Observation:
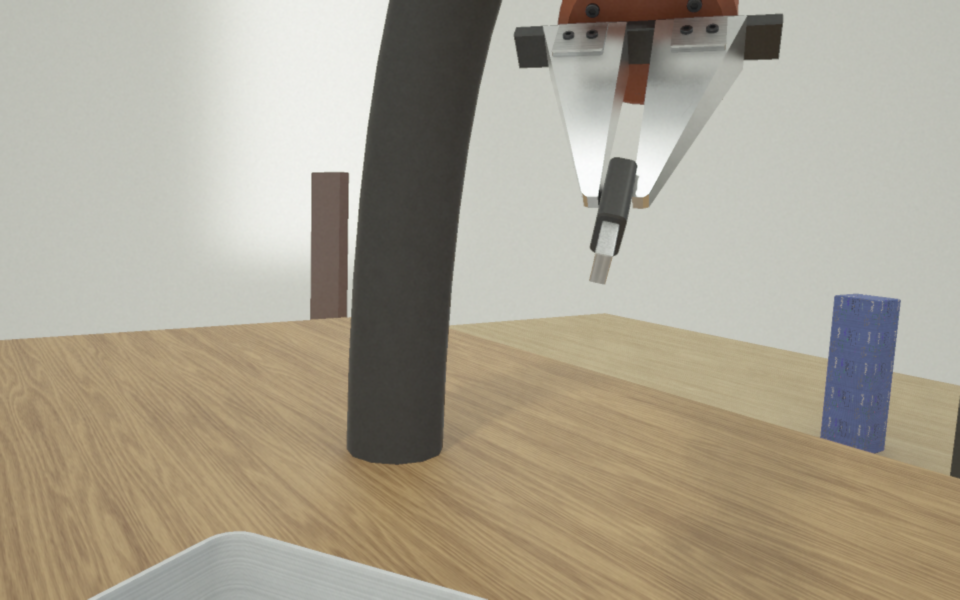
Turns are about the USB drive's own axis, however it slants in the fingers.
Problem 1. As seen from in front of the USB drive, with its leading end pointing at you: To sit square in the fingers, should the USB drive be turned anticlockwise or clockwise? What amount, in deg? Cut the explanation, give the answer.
Anticlockwise, 13.6°
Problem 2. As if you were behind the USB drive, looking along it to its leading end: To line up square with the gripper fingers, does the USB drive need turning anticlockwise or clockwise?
Clockwise
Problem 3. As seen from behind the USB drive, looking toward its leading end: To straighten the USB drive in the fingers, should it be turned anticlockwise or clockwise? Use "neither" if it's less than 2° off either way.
Clockwise
